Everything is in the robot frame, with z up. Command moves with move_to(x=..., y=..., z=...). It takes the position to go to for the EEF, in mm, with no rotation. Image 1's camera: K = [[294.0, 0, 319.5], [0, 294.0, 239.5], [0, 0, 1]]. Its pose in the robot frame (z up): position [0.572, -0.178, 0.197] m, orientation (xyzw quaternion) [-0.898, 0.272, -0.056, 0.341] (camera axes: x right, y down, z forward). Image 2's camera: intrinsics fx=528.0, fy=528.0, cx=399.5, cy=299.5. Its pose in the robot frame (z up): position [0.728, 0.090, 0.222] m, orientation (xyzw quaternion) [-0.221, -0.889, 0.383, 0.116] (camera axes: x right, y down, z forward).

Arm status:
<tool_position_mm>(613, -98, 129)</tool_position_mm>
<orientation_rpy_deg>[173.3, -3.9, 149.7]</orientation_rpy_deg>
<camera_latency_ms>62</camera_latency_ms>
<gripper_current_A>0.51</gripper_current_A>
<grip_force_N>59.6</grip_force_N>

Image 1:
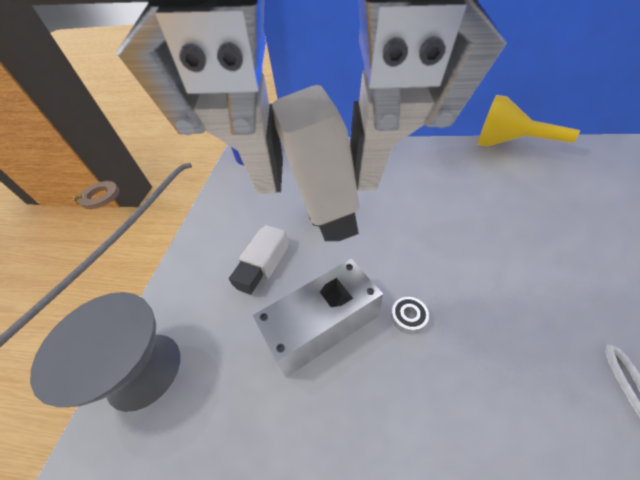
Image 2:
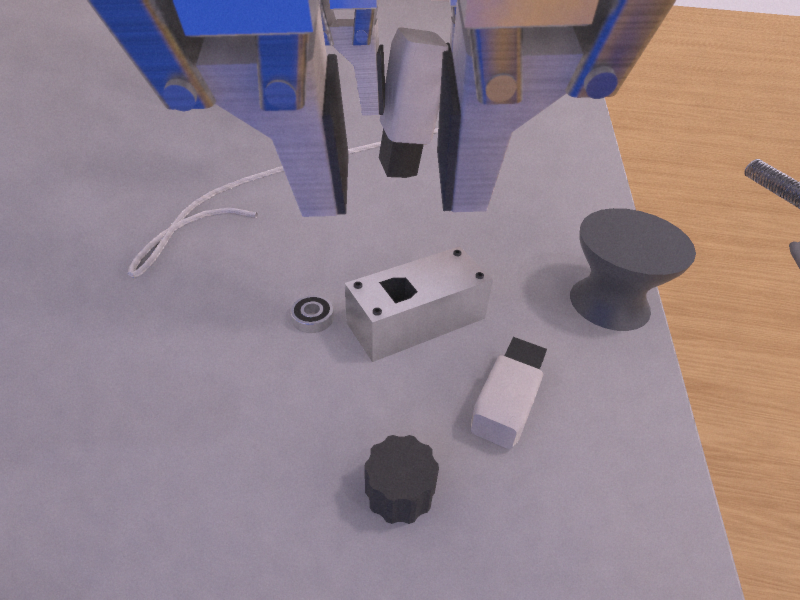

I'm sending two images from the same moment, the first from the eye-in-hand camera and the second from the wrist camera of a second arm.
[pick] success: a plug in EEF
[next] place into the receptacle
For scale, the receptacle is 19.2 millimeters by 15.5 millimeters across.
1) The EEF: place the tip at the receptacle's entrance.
move_to(x=613, y=-92, z=59)
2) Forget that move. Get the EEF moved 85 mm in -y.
move_to(x=613, y=-183, z=129)
